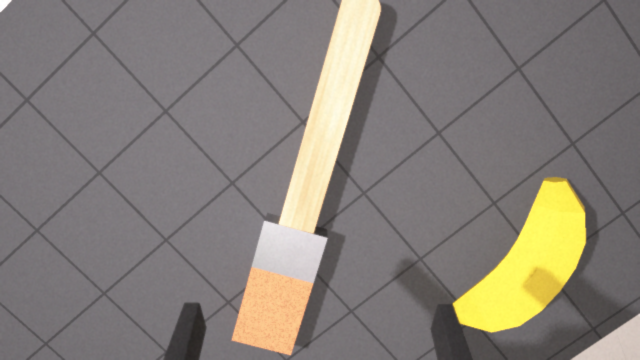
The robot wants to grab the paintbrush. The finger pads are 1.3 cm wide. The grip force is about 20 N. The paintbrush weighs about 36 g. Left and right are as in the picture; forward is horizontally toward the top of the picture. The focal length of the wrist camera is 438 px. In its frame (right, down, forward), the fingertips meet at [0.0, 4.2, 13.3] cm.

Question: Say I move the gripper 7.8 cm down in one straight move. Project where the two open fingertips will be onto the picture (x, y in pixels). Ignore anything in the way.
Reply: [245, 227] and [392, 228]

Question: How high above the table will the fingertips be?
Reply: 2.3 cm

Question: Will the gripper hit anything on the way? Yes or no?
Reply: No

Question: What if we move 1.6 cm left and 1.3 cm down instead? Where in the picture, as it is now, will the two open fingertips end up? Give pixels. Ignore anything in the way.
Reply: [164, 295] and [375, 296]

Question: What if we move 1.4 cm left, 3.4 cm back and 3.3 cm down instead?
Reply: [195, 348] and [372, 349]

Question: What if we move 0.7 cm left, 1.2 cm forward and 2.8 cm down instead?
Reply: [203, 243] and [397, 244]

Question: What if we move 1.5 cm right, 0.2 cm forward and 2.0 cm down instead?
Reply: [261, 280] and [462, 281]

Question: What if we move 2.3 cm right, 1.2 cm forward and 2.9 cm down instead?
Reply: [285, 242] and [478, 243]
